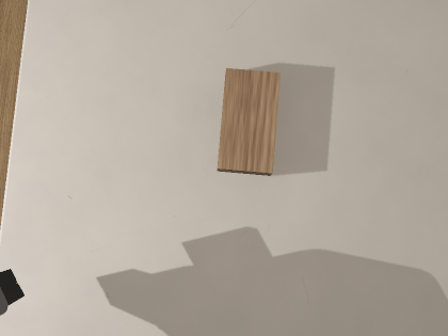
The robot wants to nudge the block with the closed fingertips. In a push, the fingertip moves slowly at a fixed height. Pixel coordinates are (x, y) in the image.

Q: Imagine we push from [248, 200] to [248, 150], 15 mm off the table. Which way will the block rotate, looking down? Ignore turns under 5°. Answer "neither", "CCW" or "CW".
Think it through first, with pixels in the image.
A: In the image, it goes mostly up.
The center of mass is at [248, 122].
The push's line passes through the center of mass.
Pushing up, through the center of mass, slides it with almost no turn.
Answer: neither
